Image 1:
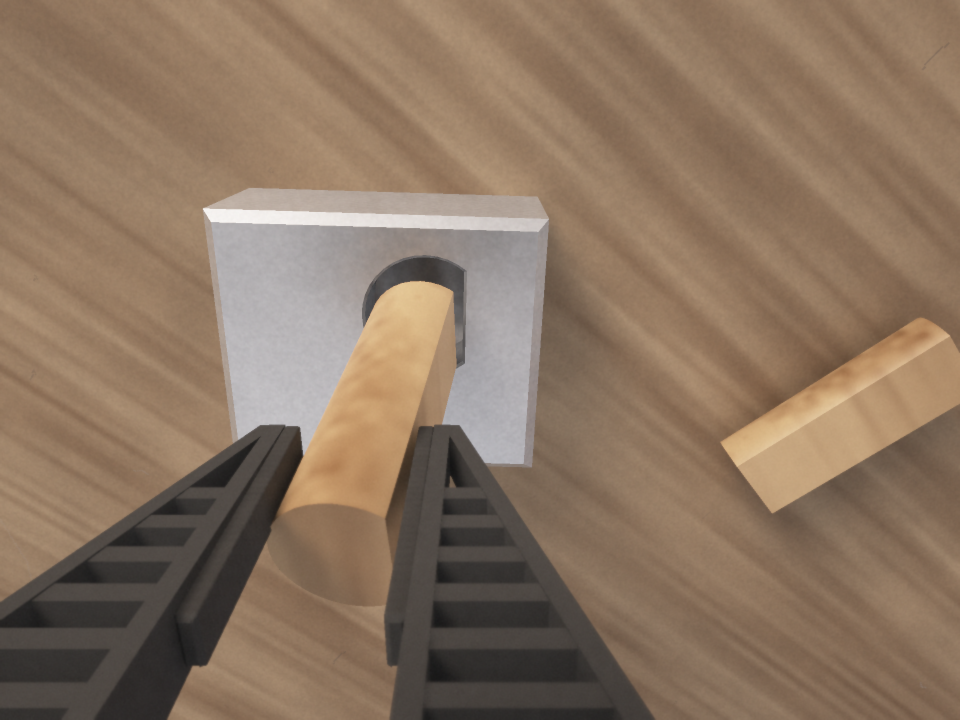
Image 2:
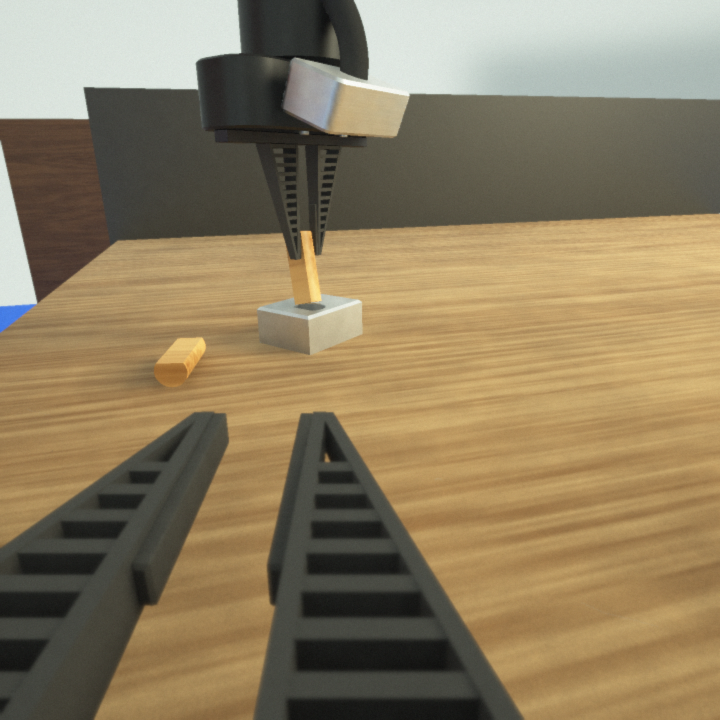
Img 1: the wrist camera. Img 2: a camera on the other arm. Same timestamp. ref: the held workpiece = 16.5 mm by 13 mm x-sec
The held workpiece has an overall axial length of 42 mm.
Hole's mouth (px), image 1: [425, 317]
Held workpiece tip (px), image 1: [424, 328]
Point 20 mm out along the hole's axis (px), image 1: [413, 368]
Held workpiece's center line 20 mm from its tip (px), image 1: [395, 414]
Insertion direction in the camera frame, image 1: [0.00, -0.38, 0.92]
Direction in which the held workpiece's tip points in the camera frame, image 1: [0.12, -0.59, 0.80]
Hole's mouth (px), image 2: [309, 306]
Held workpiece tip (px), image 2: [308, 302]
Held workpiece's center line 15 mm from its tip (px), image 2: [304, 278]
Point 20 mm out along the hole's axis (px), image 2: [308, 274]
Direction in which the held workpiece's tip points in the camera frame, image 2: [0.14, 0.98, 0.10]
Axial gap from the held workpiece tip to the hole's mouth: 2.4 mm
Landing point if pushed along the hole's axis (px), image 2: [308, 306]
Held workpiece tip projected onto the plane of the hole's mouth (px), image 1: [425, 323]
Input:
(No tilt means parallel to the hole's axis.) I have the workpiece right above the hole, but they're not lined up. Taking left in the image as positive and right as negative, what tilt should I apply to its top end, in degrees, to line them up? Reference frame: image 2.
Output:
-6°
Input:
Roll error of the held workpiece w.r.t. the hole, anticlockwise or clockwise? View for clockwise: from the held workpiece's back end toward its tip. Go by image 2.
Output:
Anticlockwise
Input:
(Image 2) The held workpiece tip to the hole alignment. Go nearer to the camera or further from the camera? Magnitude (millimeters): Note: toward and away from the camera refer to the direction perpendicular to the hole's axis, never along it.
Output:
Nearer, 0.6 mm
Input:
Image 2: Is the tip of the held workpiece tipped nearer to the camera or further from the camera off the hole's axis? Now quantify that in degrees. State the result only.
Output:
Nearer, 15 deg
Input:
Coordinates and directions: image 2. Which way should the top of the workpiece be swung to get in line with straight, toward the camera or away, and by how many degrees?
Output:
Toward the camera, 15°
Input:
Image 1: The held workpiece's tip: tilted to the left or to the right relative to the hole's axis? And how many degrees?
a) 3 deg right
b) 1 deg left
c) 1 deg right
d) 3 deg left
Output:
a
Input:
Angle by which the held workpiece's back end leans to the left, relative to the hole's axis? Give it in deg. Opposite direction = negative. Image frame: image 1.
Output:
+3
